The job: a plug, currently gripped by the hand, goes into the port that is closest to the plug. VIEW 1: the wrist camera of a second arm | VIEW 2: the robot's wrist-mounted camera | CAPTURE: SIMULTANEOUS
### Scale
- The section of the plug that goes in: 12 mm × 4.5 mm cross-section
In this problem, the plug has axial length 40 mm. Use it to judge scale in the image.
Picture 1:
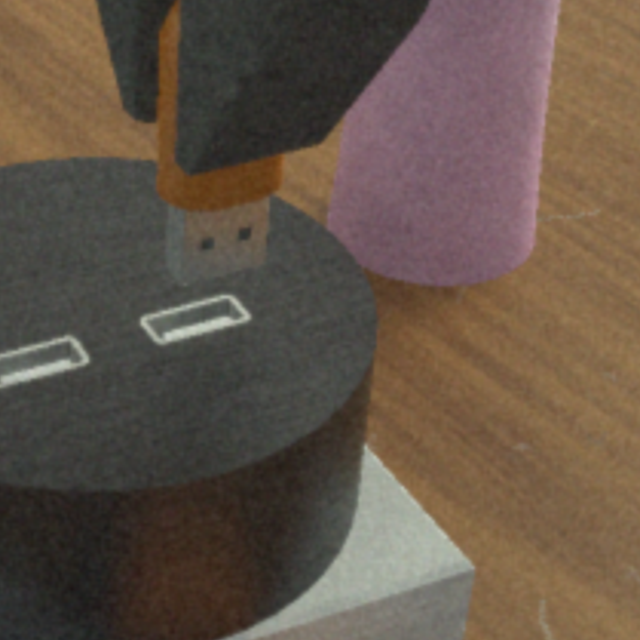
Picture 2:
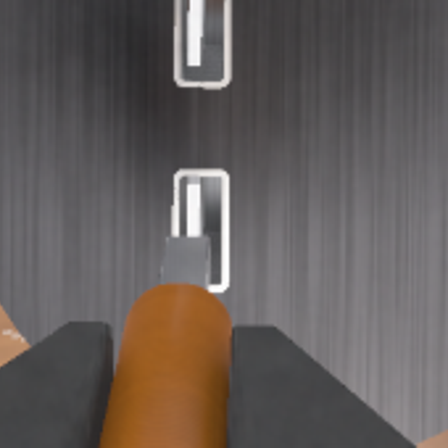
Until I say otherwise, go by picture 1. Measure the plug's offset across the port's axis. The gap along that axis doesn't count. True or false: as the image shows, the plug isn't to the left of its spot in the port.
True
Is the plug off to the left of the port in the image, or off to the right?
It's off to the right.
